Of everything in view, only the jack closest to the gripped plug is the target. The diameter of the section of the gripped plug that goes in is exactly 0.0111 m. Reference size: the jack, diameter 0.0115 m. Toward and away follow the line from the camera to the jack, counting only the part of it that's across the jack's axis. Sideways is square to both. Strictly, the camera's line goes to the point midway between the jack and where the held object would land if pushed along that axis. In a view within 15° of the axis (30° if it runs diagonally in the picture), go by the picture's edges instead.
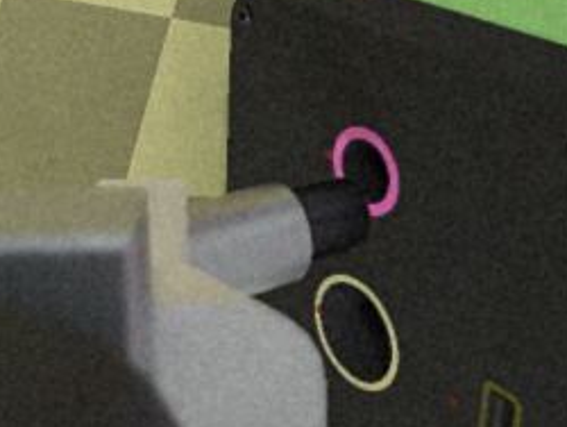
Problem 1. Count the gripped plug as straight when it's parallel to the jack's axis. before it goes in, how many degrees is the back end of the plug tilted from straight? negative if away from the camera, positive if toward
-3.5°
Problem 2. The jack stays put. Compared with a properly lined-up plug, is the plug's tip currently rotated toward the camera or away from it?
The tip is rotated 3.5° toward the camera.
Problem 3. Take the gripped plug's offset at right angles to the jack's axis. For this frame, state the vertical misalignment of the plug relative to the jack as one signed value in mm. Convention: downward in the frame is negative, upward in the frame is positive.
-5.2 mm
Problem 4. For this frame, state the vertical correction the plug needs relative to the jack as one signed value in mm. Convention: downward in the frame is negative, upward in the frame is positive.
+5.2 mm
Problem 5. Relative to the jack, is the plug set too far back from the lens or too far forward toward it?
Too far forward toward the lens, 6.5 mm.
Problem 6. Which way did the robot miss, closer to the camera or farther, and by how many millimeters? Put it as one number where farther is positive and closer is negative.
-6.5 mm
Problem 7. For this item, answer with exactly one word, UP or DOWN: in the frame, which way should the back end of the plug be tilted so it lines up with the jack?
DOWN
